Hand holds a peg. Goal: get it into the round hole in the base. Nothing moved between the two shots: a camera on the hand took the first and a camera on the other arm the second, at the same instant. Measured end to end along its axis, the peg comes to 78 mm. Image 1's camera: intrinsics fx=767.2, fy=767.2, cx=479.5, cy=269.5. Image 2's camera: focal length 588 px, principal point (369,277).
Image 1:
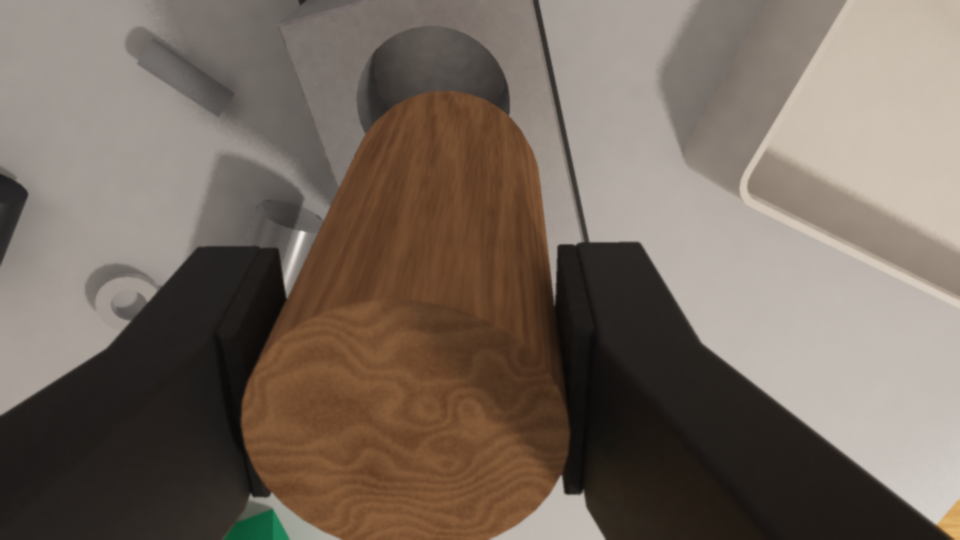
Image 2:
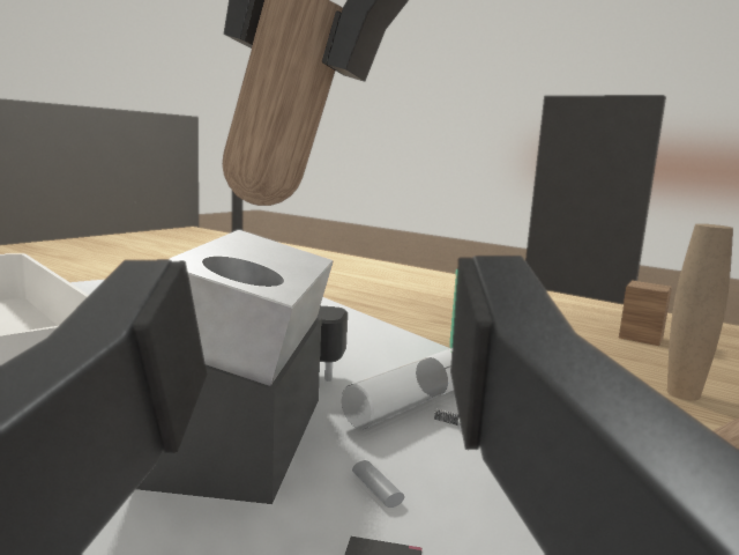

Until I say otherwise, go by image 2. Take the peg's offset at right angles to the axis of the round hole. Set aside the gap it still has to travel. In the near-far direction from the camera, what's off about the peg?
It's too far from the camera.
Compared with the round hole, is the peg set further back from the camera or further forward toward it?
Further back
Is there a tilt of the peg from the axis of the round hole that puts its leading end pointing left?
yes
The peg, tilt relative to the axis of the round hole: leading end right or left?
left
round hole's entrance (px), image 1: (433,105)
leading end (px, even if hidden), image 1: (450,154)
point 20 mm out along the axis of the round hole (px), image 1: (427,134)
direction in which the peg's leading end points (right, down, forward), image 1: [0.02, -0.49, 0.87]
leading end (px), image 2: (252,203)
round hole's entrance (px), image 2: (243,270)
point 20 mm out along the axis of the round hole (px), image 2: (256,223)
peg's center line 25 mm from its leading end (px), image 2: (270,141)
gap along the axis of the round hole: 26.7 mm
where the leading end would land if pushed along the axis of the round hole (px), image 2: (236,266)
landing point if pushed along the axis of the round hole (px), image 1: (455,113)
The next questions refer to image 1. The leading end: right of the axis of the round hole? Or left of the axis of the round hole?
right
